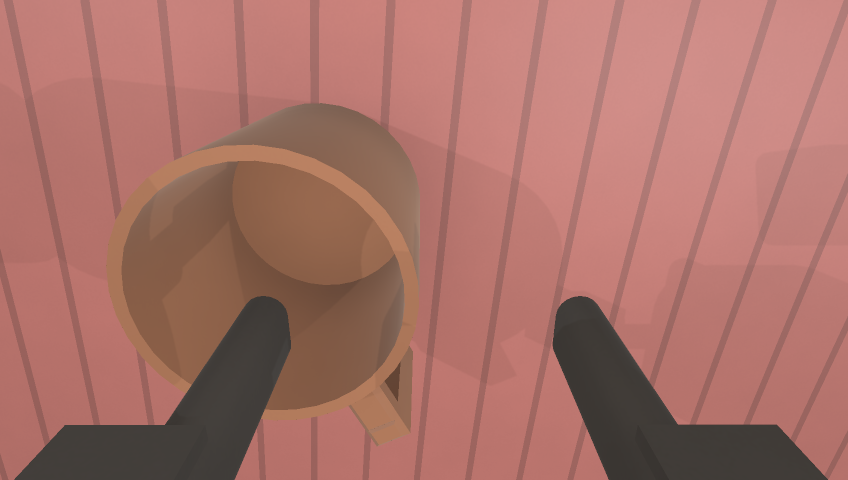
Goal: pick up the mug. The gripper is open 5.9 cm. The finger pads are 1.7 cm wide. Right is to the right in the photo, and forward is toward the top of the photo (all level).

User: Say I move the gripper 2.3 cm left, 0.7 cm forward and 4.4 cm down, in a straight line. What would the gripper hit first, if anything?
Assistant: Nothing

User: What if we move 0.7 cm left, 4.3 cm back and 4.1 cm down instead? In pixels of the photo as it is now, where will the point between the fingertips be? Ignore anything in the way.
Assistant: (400, 369)

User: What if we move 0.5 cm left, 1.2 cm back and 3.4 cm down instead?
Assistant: (406, 299)

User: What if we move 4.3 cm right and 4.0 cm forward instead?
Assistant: (642, 151)

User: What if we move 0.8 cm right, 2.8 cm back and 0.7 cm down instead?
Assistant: (453, 405)
